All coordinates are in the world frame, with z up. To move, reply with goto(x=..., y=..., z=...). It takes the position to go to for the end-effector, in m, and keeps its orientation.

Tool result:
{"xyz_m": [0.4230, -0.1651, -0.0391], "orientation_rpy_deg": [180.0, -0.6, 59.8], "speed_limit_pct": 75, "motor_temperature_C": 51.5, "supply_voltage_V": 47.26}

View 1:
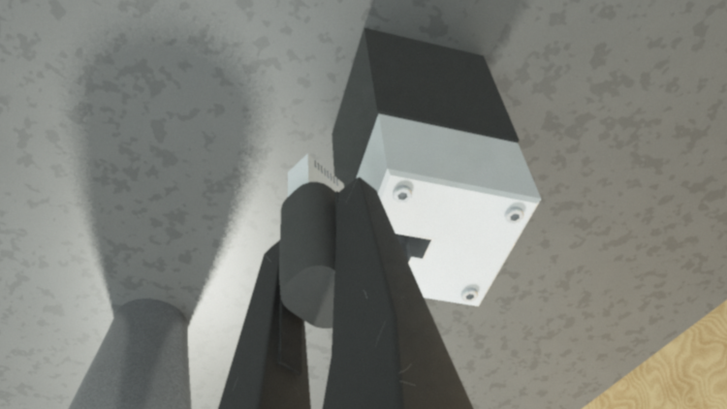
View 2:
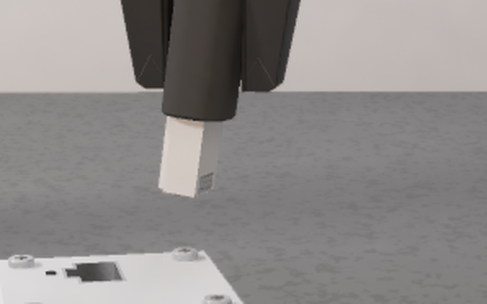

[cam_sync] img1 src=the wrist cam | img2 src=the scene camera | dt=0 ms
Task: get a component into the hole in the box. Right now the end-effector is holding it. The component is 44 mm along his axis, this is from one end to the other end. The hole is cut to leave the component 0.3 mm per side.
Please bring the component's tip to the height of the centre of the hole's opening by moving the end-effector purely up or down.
goto(x=0.4230, y=-0.1651, z=-0.0463)

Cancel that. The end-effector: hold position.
goto(x=0.4230, y=-0.1651, z=-0.0391)

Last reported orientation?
[180.0, -0.6, 59.8]
